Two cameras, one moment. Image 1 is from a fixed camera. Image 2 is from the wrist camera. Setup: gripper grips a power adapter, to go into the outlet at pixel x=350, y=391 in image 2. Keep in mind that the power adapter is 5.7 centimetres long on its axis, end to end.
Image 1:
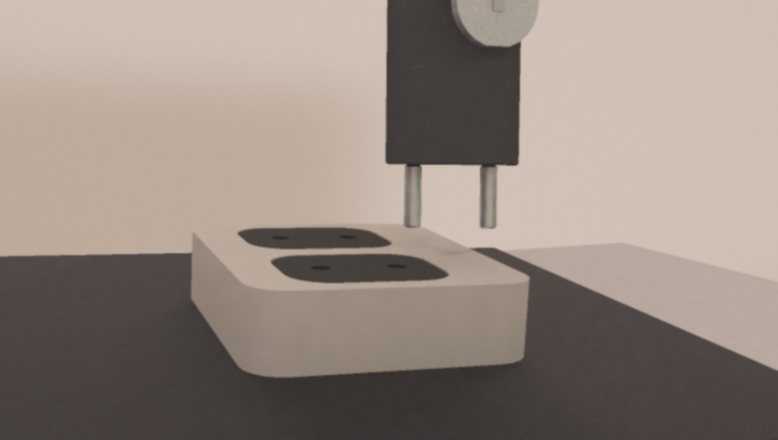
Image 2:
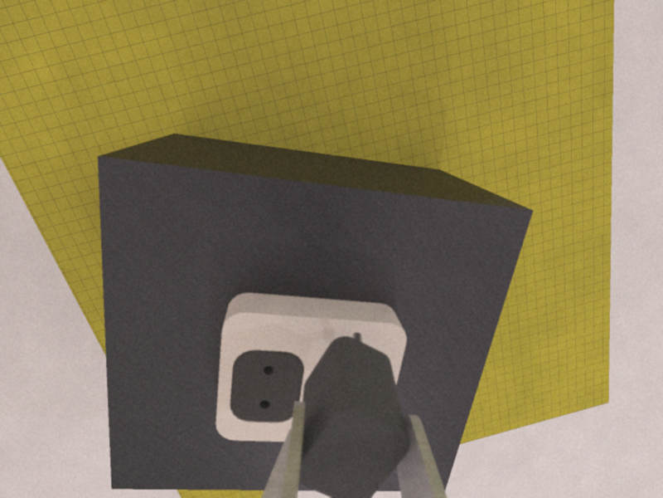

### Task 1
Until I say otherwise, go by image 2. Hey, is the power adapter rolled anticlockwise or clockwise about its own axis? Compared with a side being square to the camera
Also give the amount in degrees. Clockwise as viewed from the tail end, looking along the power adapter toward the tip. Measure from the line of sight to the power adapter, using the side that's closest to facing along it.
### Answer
Clockwise, 33°

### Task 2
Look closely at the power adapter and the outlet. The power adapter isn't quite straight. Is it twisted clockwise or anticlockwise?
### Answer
clockwise

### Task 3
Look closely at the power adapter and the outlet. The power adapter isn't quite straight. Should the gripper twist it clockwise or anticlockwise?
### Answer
anticlockwise

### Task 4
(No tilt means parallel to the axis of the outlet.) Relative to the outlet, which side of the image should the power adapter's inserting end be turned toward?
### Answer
Left

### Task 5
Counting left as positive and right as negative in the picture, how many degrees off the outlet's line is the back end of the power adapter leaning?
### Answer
6°

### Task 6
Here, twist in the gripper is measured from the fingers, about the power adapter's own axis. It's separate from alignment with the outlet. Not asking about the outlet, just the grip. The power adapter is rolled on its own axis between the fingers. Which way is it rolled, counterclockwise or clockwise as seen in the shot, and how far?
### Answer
Clockwise, 21°

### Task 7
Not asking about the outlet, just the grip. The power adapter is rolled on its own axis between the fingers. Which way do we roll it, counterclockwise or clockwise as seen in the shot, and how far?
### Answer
Counterclockwise, 21°

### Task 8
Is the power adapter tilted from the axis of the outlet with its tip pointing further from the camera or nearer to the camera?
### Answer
Further

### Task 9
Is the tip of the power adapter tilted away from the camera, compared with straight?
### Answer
Yes

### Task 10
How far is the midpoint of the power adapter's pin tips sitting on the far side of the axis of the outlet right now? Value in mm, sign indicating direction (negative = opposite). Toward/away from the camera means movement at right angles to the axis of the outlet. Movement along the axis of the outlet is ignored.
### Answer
-27.2

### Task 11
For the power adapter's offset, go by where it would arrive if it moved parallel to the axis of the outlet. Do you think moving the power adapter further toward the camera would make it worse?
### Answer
Yes
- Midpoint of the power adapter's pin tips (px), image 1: (450, 227)
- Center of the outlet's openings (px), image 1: (359, 267)
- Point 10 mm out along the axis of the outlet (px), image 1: (361, 225)
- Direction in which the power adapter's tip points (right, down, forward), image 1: [-0.01, 1.00, 0.05]
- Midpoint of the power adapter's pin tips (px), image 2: (345, 352)
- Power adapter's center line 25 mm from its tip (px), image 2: (347, 391)
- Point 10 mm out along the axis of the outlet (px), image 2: (353, 406)
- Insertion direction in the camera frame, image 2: [-0.11, -0.34, 0.93]
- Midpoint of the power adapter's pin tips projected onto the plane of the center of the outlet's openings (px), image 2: (343, 342)
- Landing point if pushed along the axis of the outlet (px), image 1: (448, 258)

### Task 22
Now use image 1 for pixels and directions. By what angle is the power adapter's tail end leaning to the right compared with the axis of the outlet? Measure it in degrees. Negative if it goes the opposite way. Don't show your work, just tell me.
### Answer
-2

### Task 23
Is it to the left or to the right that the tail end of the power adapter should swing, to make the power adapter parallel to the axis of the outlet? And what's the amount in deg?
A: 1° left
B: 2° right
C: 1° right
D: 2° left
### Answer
B
